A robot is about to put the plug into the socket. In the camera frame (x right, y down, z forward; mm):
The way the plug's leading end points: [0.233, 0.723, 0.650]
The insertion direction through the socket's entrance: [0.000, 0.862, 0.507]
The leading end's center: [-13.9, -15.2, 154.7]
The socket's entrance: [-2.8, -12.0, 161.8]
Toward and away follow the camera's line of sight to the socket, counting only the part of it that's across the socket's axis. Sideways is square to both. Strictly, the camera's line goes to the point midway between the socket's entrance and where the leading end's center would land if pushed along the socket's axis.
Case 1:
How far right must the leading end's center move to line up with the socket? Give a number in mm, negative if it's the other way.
+11.3
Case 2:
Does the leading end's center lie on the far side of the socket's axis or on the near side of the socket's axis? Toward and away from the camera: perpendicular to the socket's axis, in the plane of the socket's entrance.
Near side
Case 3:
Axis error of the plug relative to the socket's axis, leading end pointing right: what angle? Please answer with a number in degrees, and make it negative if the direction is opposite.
+14
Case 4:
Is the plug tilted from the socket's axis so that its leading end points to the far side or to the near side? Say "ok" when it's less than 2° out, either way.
Far side
